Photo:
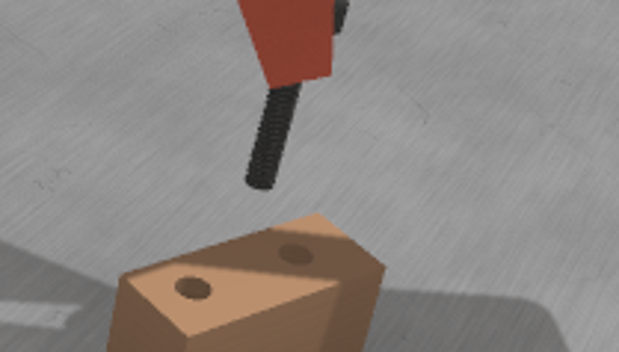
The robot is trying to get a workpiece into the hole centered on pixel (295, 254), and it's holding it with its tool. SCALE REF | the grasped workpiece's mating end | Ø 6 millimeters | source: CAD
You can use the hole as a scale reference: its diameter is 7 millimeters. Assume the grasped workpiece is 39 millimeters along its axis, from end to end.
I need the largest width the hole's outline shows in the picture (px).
36
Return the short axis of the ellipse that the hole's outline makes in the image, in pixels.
20
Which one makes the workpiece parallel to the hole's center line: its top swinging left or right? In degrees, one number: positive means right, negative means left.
-2
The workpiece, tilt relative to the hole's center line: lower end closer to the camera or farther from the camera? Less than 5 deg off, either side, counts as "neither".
Closer
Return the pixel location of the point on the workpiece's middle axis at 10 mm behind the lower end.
(271, 137)
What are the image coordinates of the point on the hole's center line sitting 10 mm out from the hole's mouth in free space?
(306, 211)
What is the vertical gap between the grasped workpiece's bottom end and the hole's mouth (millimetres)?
10.5
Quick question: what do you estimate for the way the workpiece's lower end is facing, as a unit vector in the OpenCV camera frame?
[-0.28, 0.89, 0.37]
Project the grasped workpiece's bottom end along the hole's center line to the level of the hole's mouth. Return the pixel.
(248, 229)
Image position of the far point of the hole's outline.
(297, 244)
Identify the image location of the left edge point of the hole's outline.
(277, 250)
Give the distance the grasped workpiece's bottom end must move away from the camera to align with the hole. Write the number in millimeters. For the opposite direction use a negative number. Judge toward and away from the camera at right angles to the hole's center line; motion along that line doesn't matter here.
-4.8
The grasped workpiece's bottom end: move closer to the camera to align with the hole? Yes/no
Yes
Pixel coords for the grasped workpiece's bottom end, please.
(258, 184)
